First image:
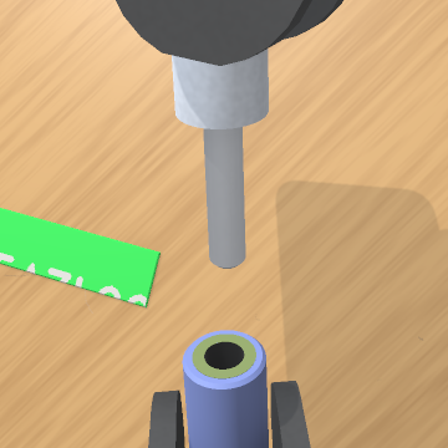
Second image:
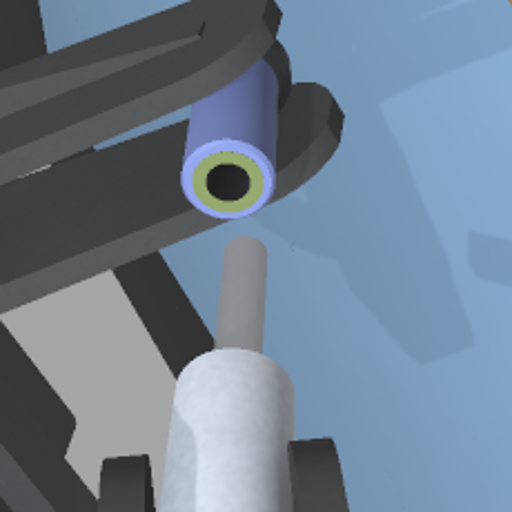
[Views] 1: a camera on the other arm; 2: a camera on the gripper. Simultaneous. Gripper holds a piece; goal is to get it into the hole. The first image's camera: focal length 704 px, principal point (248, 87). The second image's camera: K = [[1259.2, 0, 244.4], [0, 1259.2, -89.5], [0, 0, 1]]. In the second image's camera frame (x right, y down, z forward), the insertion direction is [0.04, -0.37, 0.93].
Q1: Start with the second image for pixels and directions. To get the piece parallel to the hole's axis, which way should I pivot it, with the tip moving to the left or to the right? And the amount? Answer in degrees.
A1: Left, 0.7°
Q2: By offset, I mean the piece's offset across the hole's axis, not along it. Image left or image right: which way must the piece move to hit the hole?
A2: Image left
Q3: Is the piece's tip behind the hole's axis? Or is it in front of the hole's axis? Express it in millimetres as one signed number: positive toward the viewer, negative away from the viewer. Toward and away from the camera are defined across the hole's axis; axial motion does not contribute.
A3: 0.3
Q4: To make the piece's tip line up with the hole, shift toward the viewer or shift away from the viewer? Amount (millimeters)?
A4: Away, 0.3 mm
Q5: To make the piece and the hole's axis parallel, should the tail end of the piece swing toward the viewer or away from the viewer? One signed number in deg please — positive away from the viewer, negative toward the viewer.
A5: -1.2
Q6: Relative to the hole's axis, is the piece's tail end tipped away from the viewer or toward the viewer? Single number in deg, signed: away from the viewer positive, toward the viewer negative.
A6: 1.2
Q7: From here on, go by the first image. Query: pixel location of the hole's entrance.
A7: (224, 355)
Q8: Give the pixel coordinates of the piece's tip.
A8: (227, 261)
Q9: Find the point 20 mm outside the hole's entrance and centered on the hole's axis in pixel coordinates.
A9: (215, 197)
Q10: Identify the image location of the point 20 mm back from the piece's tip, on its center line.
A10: (221, 91)
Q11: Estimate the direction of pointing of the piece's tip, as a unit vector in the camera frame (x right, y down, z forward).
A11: [0.02, 0.94, 0.35]
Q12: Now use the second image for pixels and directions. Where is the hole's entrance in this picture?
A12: (228, 182)
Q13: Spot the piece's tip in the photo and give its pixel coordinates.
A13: (246, 249)
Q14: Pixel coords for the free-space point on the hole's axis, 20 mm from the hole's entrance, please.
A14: (216, 316)
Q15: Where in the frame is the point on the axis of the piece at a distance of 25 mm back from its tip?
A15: (229, 466)
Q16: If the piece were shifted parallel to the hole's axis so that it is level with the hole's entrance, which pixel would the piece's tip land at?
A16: (250, 181)
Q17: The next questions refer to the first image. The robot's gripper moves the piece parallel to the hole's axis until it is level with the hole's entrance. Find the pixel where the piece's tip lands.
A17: (231, 342)
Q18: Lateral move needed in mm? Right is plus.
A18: -0.9 mm
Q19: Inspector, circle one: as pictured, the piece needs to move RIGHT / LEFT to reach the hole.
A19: Left
